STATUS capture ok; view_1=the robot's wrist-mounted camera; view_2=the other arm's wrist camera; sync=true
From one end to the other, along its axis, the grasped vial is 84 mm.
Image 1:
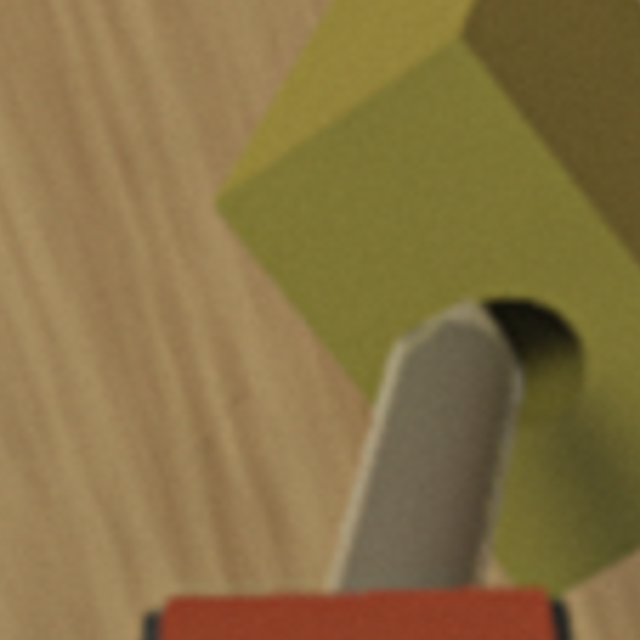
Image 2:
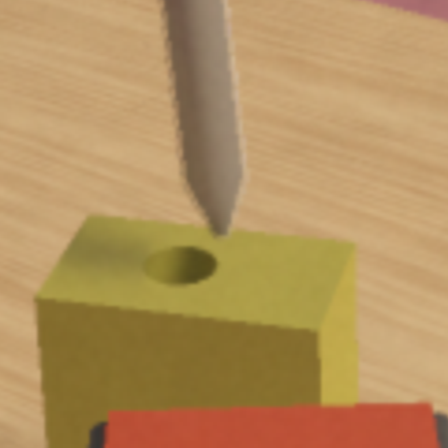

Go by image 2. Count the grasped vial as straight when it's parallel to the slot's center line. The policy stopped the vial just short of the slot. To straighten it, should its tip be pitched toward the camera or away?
Its tip should be pitched away from the camera.

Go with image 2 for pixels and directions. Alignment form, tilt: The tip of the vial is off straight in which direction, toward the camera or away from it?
The tip is off straight by 6° toward the camera.
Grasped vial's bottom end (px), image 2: (221, 236)
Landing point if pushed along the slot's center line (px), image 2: (223, 277)
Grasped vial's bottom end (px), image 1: (469, 315)
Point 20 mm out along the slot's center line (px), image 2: (175, 157)
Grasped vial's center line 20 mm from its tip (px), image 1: (437, 453)
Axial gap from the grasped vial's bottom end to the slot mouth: 7.5 mm

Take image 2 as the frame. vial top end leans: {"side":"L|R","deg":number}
{"side":"L","deg":4}

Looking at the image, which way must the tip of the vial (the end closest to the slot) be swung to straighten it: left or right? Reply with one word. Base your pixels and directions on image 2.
left
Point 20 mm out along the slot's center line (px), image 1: (489, 471)
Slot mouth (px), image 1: (515, 361)
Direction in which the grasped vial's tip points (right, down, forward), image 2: [0.11, 0.96, 0.27]
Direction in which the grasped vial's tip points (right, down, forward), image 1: [0.18, -0.37, 0.91]
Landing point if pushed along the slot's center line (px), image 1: (480, 278)
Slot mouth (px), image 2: (180, 265)

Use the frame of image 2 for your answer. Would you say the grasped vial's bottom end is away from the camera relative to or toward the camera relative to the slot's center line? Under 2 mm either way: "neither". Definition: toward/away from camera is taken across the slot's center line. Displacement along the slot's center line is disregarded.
Toward

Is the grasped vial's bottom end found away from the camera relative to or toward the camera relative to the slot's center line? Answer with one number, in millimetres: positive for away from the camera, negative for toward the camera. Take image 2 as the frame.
-4.4
